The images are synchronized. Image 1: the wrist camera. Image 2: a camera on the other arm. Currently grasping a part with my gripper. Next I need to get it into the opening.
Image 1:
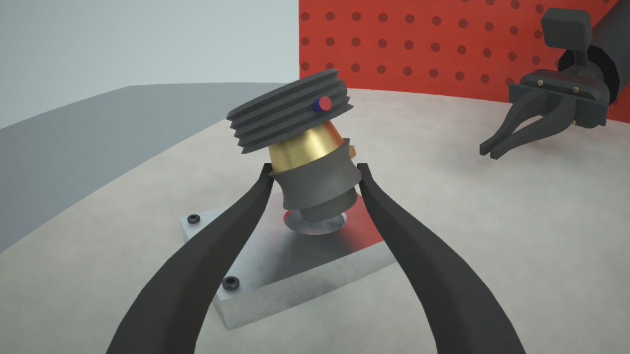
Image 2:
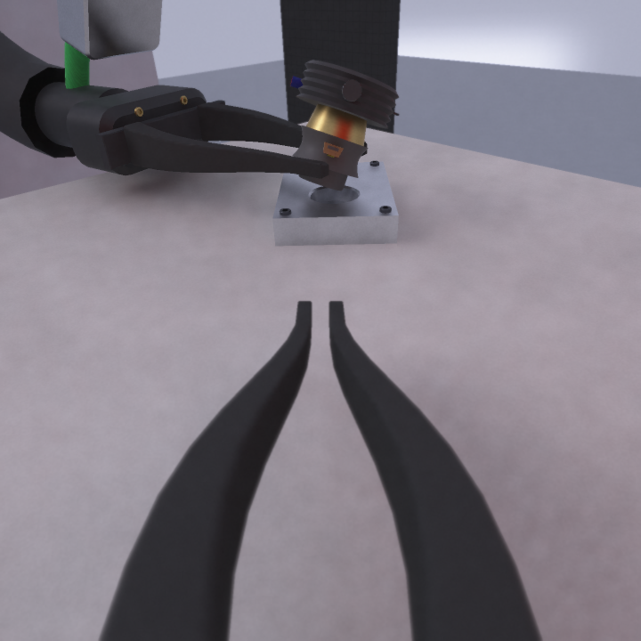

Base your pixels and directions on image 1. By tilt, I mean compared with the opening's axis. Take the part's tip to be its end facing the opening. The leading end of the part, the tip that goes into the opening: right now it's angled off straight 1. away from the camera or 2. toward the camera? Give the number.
2
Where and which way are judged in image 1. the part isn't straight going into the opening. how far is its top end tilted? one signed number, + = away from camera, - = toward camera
+9.1°
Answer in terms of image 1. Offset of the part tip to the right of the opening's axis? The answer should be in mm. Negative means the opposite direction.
6
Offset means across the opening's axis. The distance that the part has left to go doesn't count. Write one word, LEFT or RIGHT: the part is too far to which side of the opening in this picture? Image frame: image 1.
RIGHT
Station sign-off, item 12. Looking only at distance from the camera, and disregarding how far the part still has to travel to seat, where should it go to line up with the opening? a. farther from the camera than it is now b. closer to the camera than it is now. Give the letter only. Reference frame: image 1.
a
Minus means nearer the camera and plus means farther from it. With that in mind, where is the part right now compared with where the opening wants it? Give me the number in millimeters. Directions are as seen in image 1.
-4 mm
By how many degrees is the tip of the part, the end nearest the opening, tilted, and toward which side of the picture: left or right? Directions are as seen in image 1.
22.7° to the right
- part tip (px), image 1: [330, 208]
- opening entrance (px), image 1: [315, 217]
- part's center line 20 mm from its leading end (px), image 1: [311, 162]
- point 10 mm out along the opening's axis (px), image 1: [315, 196]
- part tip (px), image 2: [320, 183]
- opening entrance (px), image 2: [334, 194]
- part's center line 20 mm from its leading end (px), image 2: [333, 142]
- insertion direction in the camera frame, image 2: [0.03, 0.82, 0.57]
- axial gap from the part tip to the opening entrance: 7 mm
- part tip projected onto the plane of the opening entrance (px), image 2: [320, 196]
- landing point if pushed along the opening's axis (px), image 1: [330, 222]
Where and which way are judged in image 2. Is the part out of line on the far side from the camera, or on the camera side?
On the camera side, 3 mm.
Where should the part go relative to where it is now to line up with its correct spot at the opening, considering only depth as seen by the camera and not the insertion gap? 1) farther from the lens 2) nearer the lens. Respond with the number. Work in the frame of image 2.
1
